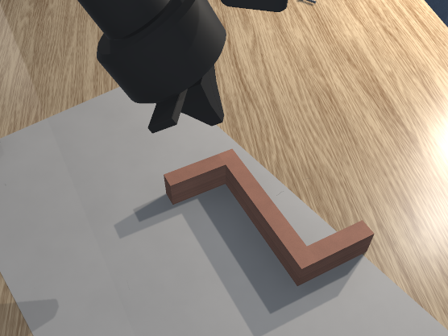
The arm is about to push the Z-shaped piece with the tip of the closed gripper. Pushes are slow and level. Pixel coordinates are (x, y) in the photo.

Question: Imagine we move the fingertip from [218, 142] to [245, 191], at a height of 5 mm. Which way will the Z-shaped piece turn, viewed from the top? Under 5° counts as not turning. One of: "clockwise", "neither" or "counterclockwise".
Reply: neither
